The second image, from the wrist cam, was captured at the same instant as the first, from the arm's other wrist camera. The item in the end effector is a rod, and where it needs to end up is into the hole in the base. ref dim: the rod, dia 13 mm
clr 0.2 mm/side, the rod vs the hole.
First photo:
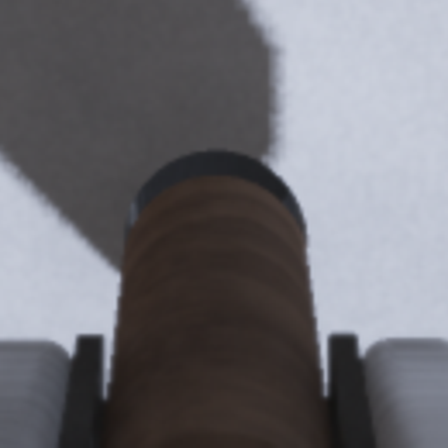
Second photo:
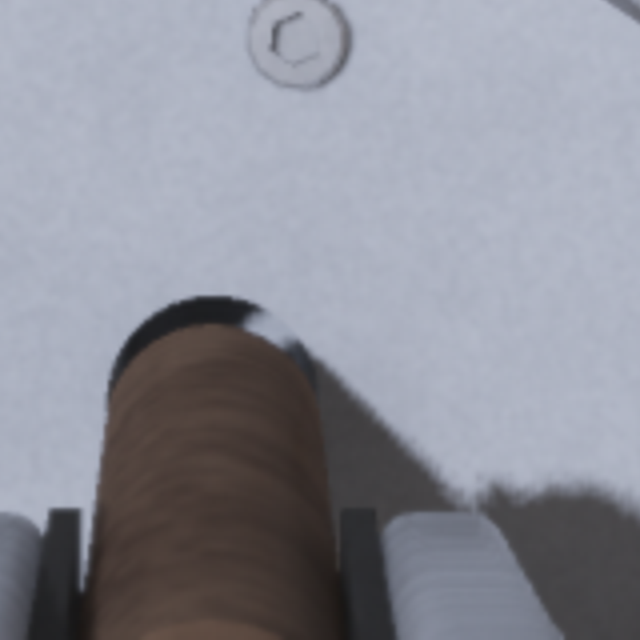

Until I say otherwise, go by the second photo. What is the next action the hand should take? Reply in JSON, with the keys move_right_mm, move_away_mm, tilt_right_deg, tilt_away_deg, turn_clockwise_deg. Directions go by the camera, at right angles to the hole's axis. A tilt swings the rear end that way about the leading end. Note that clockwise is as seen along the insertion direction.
{"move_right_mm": 0.0, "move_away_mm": 0.0, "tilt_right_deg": 0, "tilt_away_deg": 0, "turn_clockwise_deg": 0}
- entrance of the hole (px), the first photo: (215, 242)
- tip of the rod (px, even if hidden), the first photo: (215, 264)
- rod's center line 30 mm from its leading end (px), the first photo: (216, 430)
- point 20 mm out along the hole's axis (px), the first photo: (215, 338)
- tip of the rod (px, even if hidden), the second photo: (213, 428)
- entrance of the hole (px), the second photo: (213, 402)
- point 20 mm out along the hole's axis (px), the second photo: (213, 513)
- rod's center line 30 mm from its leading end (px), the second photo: (212, 619)
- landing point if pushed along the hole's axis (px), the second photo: (213, 402)
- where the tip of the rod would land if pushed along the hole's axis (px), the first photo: (215, 242)

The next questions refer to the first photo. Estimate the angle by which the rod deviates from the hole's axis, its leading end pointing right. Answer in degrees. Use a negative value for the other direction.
0
